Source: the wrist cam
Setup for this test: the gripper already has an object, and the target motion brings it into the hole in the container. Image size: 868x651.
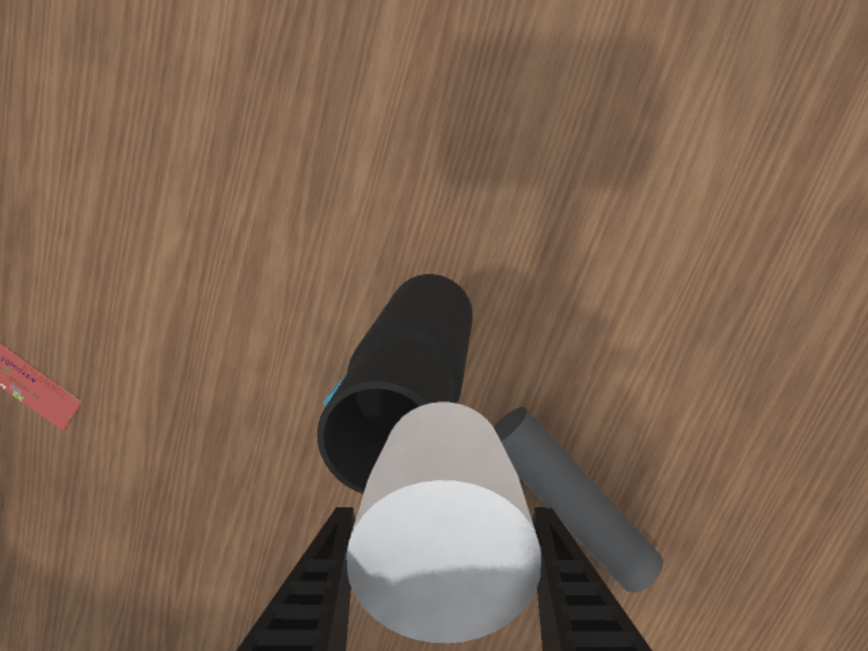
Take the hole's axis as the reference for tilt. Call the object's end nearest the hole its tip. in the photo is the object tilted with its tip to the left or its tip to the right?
left

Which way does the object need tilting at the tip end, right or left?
Right

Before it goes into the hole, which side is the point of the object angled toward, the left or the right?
It's angled toward the left.

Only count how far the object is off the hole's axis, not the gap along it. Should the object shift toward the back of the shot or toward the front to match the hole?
Toward the back

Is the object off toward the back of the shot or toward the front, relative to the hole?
Toward the front

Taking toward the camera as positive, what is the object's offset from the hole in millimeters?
16 mm

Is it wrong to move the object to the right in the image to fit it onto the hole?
Yes

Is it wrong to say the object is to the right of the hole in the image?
No
